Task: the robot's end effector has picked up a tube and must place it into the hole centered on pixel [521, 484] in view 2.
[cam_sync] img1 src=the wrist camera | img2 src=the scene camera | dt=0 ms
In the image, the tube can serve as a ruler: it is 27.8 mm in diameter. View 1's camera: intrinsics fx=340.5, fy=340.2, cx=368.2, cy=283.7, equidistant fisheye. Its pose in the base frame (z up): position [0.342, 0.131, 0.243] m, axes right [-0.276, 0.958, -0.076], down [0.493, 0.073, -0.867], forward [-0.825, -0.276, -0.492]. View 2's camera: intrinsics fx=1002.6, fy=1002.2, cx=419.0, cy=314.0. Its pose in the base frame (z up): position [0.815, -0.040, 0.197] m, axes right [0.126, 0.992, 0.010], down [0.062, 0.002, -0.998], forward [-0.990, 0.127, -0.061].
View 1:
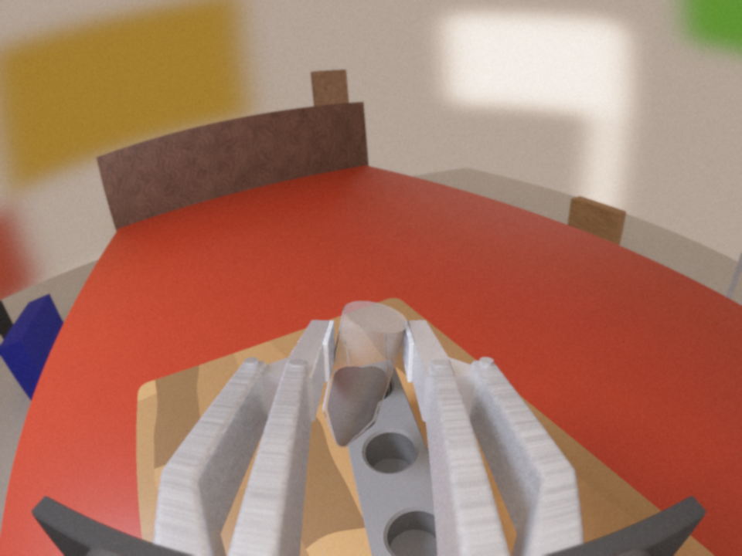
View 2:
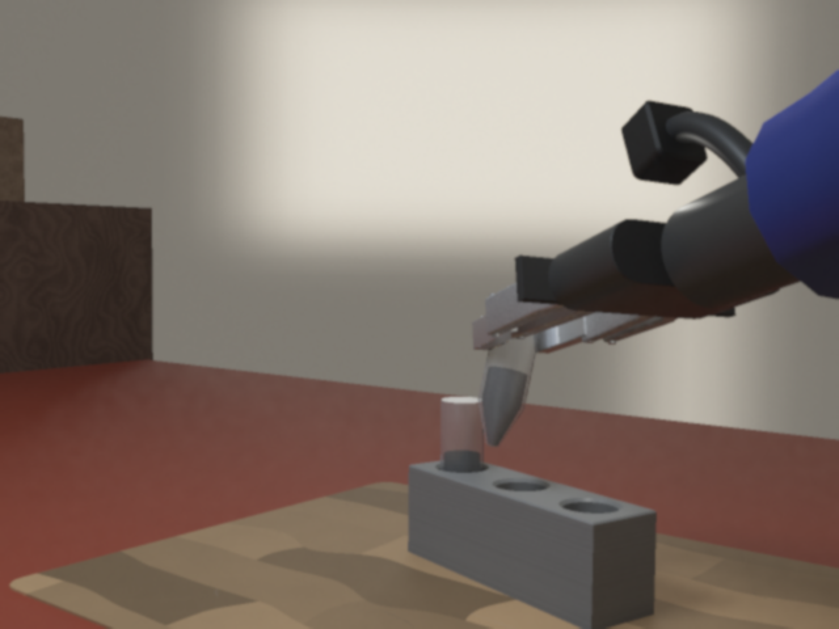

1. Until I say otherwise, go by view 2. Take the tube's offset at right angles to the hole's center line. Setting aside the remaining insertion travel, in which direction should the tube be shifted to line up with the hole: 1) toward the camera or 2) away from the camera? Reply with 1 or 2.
2
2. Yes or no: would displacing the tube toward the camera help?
No
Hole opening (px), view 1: (390, 450)
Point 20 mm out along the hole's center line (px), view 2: (521, 451)
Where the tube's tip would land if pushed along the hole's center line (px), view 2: (491, 492)
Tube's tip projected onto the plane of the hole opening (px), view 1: (347, 467)
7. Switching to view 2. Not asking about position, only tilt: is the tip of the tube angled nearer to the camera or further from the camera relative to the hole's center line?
Nearer
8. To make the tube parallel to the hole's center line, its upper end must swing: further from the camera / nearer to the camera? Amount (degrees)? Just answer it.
Nearer, 16°
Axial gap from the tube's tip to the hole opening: 0.0273 m
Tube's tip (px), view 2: (492, 446)
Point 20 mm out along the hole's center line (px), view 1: (389, 432)
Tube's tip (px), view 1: (341, 443)
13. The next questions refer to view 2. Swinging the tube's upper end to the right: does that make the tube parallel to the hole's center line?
No
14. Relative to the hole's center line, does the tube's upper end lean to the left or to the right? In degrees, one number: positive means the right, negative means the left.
11
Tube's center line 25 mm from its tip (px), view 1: (350, 411)
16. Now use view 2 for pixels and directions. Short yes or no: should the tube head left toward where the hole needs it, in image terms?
No
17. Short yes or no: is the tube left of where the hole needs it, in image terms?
Yes
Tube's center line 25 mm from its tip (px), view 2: (501, 404)
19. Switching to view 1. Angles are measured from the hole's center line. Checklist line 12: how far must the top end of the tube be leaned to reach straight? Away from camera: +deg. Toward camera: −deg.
-7°
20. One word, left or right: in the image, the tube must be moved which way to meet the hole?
right
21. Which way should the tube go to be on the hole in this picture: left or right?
right
